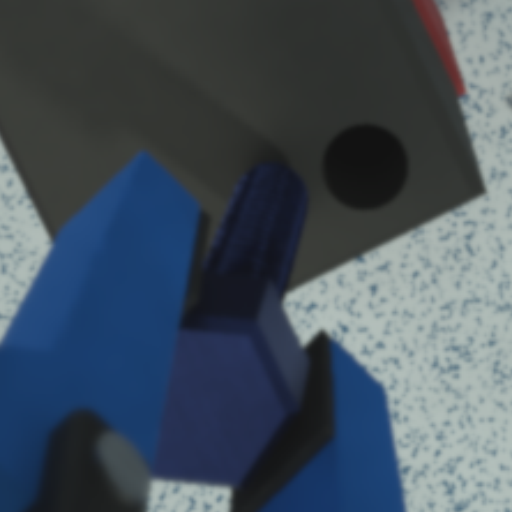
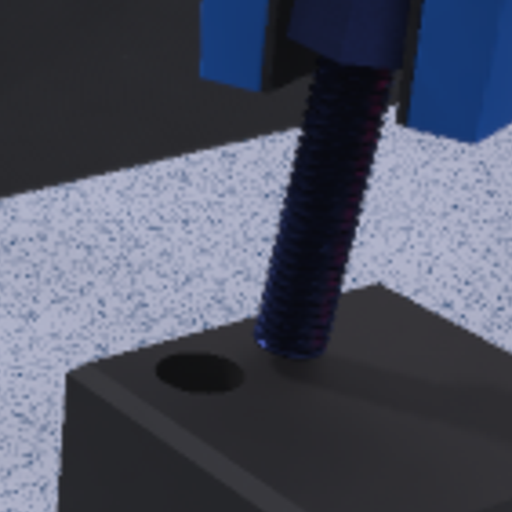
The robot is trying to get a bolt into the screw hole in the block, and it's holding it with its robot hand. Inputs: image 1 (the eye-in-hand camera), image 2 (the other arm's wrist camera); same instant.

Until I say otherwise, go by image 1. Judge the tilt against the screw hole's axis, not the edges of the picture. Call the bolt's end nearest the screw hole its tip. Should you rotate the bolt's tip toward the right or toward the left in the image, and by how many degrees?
Toward the left, 5°
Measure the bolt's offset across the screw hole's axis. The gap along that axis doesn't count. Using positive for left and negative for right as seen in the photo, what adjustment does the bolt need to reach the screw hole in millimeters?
-12.1 mm
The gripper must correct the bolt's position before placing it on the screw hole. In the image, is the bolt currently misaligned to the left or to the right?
To the left
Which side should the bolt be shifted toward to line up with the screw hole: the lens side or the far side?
the lens side
